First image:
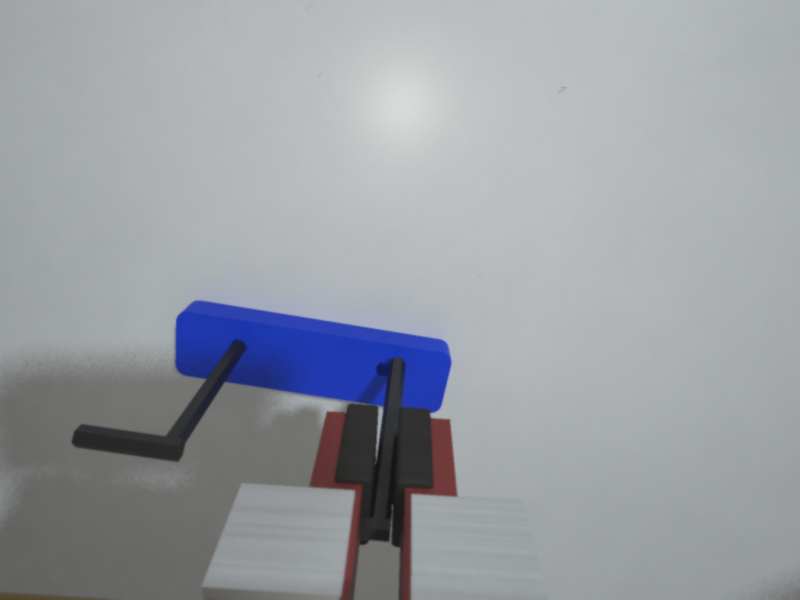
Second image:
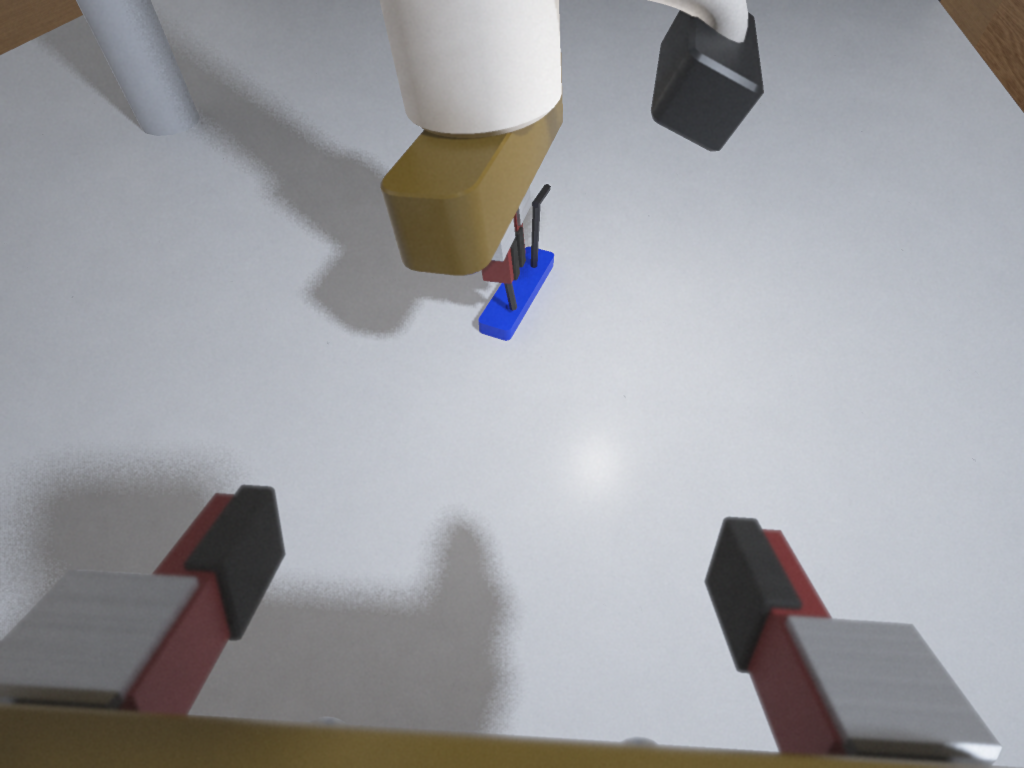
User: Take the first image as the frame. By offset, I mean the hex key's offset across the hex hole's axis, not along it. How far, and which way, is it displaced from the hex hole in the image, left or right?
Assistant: 4 mm right
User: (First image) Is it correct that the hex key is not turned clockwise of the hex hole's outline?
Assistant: Yes
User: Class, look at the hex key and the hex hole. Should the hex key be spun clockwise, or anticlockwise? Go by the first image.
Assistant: clockwise
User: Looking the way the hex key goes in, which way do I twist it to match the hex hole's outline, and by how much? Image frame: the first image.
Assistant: Clockwise, 6°
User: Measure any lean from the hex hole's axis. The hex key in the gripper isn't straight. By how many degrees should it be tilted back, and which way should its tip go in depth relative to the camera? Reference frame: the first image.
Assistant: 12°, tip away from the camera
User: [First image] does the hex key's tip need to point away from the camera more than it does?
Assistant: yes
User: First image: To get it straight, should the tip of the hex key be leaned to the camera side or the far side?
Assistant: Lean it 12° to the far side.
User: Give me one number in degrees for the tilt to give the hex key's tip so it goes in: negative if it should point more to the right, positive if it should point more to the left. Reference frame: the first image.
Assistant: +3°
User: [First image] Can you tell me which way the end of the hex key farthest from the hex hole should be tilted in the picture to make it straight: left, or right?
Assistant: Right
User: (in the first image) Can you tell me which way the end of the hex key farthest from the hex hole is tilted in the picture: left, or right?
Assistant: Left
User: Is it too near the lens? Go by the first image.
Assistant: Yes
